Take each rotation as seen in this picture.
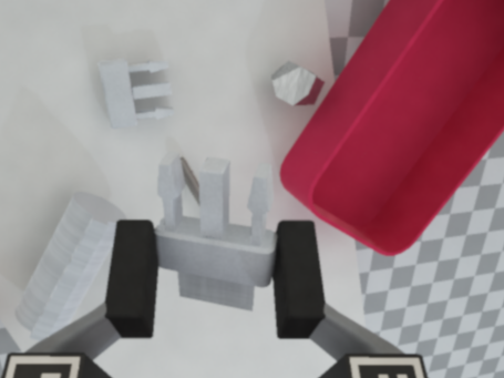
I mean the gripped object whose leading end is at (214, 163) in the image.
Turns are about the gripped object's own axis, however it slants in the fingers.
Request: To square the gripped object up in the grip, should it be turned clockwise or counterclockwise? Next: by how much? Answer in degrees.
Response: counterclockwise, 15°

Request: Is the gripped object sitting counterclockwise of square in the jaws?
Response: no
